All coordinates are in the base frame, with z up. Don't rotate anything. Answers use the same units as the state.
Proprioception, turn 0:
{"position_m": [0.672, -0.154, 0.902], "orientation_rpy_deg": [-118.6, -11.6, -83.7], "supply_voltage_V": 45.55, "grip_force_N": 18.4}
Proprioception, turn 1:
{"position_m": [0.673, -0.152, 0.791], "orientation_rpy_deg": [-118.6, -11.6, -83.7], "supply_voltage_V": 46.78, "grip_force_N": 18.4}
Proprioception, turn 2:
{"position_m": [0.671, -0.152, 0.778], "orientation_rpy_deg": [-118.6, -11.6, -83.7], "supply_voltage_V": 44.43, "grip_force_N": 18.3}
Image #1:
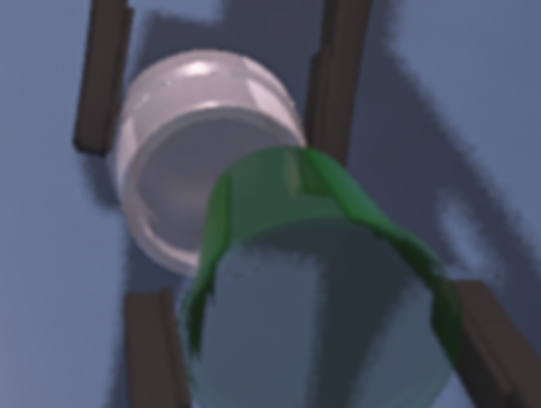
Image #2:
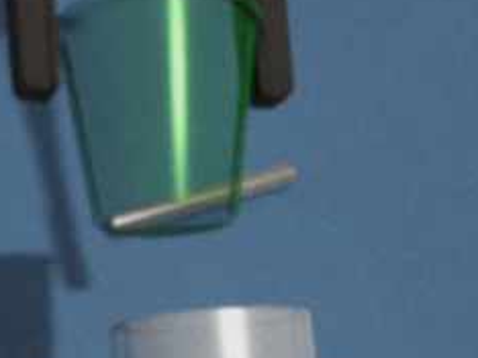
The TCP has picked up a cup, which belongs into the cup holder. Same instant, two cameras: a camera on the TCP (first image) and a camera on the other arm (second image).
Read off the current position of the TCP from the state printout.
[0.671, -0.152, 0.778]
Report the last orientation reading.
[-118.6, -11.6, -83.7]
